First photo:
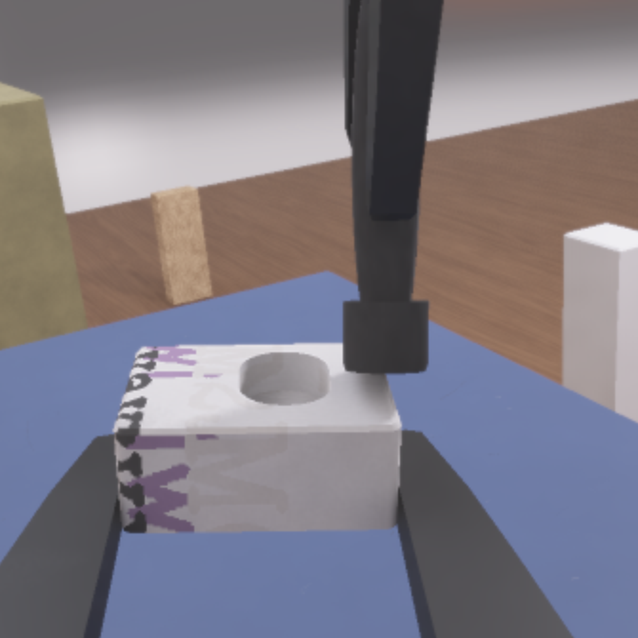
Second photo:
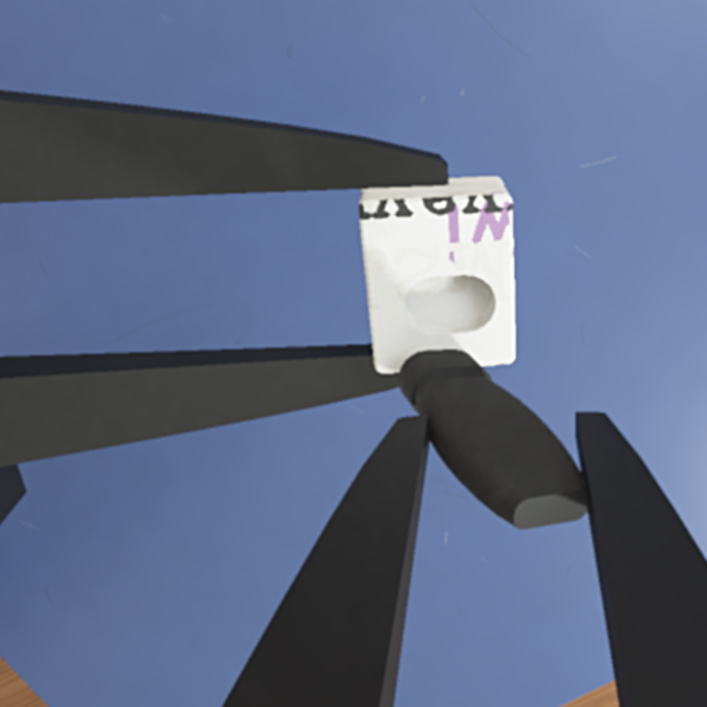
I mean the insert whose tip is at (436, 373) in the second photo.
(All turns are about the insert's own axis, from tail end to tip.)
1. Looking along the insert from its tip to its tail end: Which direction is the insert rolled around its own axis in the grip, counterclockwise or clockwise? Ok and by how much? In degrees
10° counterclockwise
